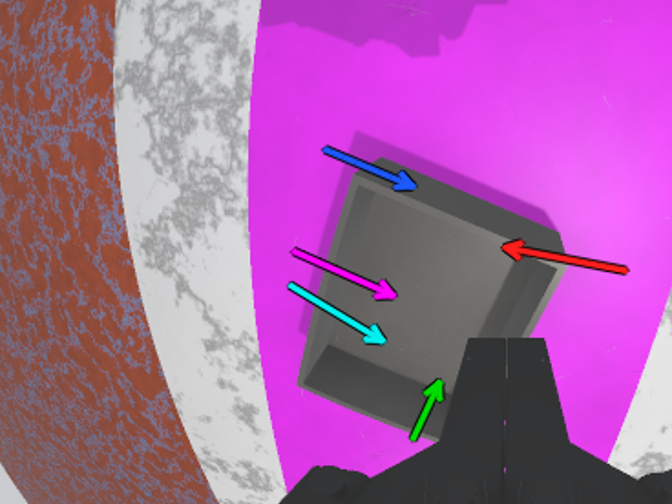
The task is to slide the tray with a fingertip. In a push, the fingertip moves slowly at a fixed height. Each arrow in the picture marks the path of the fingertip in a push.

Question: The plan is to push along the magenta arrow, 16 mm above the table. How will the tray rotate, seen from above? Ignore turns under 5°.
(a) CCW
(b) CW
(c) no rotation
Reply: c
